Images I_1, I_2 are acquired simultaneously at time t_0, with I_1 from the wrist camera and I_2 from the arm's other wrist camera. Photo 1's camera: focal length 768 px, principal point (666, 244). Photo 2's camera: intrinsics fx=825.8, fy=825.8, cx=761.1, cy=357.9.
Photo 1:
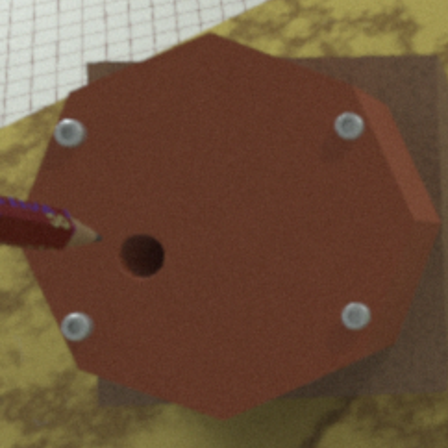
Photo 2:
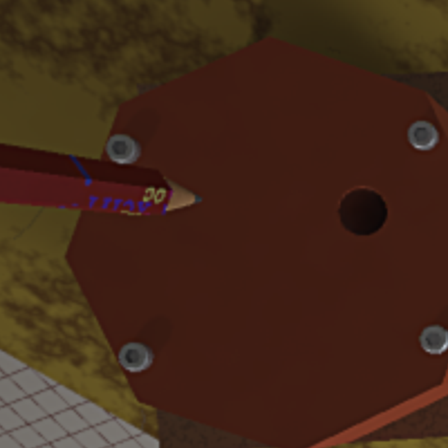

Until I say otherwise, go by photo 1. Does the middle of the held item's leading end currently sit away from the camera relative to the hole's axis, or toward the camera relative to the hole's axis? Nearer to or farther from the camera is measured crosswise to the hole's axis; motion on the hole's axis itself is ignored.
toward
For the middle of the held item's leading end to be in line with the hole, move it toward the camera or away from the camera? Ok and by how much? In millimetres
away, 15.1 mm
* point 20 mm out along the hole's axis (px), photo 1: (86, 257)
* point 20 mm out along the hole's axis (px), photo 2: (323, 195)
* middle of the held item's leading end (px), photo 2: (199, 199)
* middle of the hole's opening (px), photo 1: (141, 256)
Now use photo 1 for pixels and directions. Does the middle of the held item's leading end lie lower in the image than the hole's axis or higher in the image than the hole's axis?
higher
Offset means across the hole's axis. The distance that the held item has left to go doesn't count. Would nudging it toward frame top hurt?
Yes
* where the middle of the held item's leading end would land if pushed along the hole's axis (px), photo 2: (298, 229)
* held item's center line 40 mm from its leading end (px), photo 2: (24, 176)
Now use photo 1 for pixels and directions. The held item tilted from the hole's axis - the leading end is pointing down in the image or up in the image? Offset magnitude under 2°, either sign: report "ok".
down
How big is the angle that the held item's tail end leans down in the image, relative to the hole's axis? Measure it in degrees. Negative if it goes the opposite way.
-6
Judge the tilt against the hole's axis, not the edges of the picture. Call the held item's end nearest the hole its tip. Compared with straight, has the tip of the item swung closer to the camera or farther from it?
farther
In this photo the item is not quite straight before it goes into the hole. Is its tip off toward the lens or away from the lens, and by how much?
Away from the lens, 2°
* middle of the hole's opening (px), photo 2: (362, 211)
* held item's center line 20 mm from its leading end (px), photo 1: (29, 225)
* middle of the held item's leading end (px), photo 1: (100, 238)
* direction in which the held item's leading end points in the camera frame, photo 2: [-0.03, -0.11, 0.99]
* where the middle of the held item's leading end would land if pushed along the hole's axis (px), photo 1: (201, 240)
